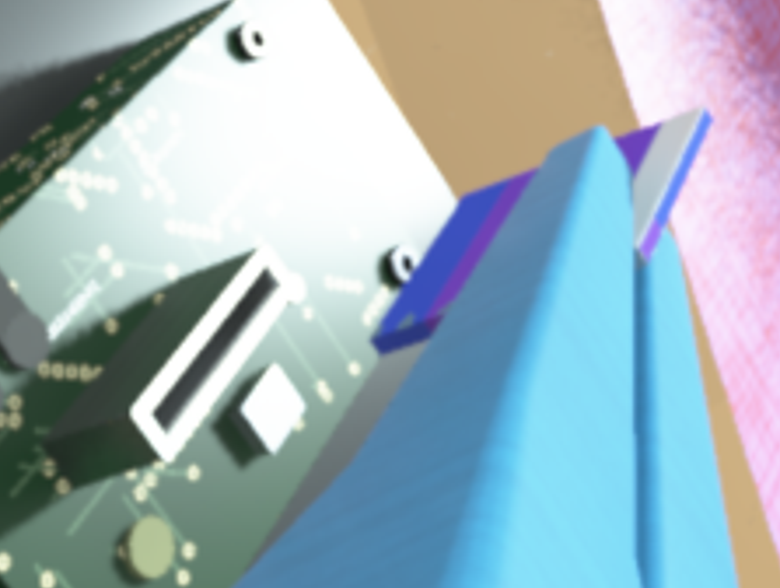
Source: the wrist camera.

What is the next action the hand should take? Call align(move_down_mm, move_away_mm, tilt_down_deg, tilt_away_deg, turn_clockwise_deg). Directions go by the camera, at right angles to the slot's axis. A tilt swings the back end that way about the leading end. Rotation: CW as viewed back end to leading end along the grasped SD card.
align(0.2, 0.2, 0, 0, 0)
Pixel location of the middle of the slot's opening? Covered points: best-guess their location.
(219, 345)
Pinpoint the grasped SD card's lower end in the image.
(421, 271)
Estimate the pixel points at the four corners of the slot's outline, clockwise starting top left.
(266, 267), (278, 284), (166, 432), (153, 413)
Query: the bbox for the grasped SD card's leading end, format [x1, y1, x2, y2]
[366, 195, 470, 357]
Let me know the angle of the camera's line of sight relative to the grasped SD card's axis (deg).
53°
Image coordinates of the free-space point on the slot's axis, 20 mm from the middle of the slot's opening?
(357, 296)
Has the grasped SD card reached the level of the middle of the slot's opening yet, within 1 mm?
No
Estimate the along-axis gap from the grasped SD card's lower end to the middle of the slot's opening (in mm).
28.9 mm
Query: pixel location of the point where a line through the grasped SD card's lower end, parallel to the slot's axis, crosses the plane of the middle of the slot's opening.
(218, 344)
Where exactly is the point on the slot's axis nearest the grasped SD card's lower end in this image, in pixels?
(423, 272)
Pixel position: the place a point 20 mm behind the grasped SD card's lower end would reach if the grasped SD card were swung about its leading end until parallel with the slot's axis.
(578, 215)
